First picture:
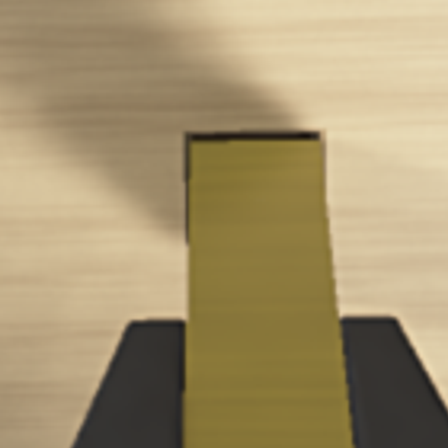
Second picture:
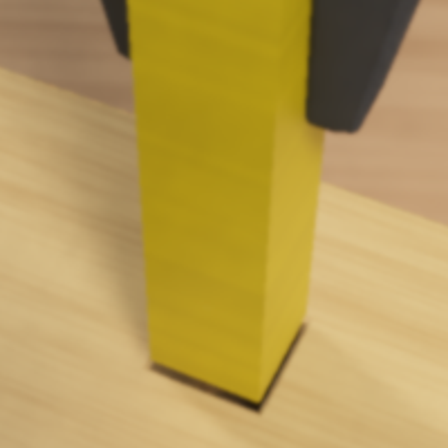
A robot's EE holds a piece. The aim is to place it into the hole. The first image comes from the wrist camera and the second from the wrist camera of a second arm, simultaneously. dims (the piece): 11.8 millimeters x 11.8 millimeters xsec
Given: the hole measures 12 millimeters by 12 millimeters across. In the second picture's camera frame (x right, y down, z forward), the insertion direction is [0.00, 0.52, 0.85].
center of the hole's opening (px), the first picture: [255, 194]
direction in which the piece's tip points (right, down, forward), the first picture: [0.02, -0.44, 0.90]
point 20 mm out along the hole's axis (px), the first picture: [260, 296]
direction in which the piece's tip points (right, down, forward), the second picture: [0.00, 0.52, 0.85]
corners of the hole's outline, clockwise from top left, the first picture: [188, 136], [320, 133], [320, 251], [191, 253]
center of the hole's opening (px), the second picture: [228, 343]
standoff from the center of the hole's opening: 1 mm
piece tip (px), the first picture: [256, 199]
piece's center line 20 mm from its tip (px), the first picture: [260, 302]
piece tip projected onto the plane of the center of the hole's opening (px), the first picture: [255, 194]
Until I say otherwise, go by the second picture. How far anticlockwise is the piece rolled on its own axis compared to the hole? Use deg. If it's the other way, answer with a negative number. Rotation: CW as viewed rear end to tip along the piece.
0
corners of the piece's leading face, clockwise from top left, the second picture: [201, 273], [306, 313], [258, 402], [150, 359]
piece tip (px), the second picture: [229, 336]
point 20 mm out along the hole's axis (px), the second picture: [232, 214]
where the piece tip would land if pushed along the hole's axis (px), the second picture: [228, 343]
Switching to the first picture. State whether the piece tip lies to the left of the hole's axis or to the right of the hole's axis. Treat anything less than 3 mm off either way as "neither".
neither
